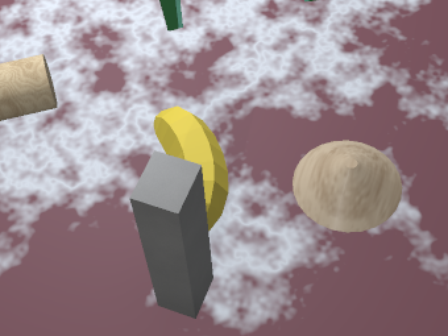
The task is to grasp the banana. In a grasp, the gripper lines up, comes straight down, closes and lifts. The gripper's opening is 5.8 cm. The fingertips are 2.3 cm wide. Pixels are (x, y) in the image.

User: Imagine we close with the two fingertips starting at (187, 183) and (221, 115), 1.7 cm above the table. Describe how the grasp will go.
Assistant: A finger hits the banana on the way in.
